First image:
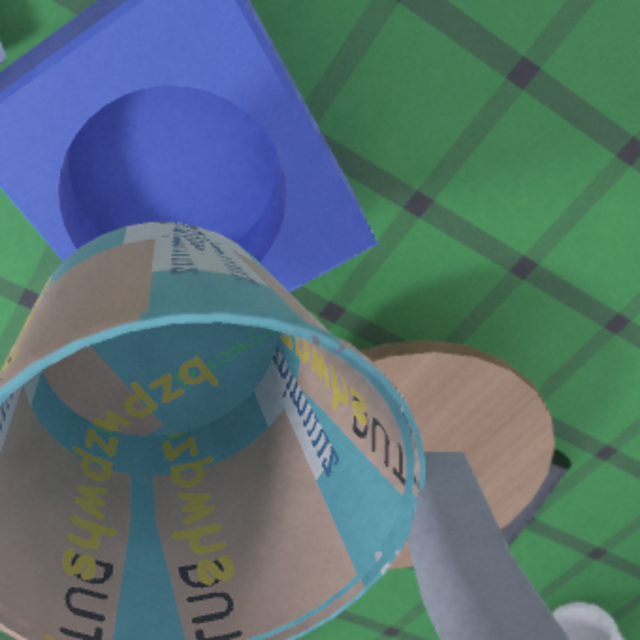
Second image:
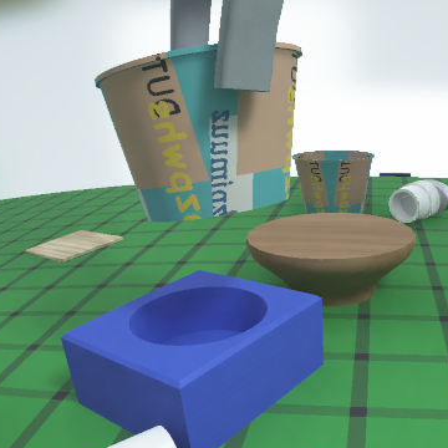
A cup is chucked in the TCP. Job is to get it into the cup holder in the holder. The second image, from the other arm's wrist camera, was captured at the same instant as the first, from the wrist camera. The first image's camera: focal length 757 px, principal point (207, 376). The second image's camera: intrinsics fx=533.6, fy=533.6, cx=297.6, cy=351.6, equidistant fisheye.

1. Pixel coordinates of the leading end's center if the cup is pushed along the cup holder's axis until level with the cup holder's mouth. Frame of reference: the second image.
(228, 309)
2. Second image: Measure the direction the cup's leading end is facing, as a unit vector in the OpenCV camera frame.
[0.11, 0.91, 0.40]
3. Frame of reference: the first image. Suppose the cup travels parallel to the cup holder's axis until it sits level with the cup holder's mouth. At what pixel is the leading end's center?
(161, 246)
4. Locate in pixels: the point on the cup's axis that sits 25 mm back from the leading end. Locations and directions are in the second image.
(208, 142)
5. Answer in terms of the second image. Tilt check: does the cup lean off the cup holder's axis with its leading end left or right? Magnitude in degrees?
3° right
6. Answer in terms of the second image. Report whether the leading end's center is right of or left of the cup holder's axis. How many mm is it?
12.7 mm right
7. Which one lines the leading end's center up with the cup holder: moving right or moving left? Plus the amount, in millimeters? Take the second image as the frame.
12.7 mm left
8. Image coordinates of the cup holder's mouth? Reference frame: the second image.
(197, 312)
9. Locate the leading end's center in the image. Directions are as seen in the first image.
(159, 339)
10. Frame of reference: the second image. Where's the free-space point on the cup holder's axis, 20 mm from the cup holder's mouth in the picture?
(191, 267)
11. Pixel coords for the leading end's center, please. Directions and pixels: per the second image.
(218, 206)
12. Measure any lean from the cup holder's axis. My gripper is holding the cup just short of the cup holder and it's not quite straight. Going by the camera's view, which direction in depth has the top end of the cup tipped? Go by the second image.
Away from the camera
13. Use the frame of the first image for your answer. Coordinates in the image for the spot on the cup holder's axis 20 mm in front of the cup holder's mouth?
(173, 238)
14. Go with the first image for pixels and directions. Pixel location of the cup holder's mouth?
(173, 202)
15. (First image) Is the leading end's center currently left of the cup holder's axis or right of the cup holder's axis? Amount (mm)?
2.8 mm left
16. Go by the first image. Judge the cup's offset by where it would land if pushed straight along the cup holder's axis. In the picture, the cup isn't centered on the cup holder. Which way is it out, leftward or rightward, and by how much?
Leftward, 2.8 mm
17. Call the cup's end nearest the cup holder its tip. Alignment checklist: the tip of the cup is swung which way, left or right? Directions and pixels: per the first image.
left
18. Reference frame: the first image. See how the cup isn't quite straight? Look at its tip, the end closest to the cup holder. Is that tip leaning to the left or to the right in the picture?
Left
